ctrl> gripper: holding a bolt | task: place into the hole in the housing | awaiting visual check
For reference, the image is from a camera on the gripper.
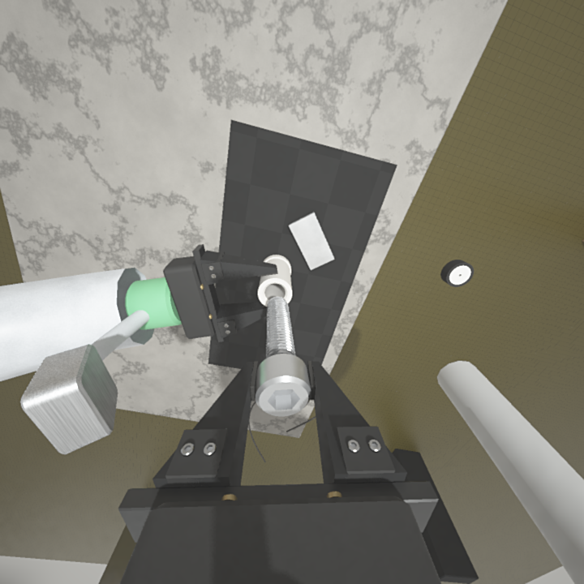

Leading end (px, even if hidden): [277, 305]
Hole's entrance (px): [275, 293]
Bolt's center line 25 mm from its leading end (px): [278, 319]
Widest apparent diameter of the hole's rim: 21 px
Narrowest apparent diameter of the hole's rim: 19 px
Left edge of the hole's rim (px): [264, 293]
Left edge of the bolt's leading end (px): [267, 305]
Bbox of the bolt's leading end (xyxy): [267, 296, 286, 313]
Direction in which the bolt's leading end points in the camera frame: [-0.09, -0.43, 0.90]
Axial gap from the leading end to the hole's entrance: 17 mm
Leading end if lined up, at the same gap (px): [274, 302]
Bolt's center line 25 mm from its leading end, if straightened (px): [277, 320]
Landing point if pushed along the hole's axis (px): [277, 296]

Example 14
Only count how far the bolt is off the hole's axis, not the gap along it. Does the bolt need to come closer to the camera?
Yes.

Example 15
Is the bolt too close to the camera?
No.

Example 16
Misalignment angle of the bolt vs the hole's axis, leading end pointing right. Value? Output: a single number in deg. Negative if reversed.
-2.7

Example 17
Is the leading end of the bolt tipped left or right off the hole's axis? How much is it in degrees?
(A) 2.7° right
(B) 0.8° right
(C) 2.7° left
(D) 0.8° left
C
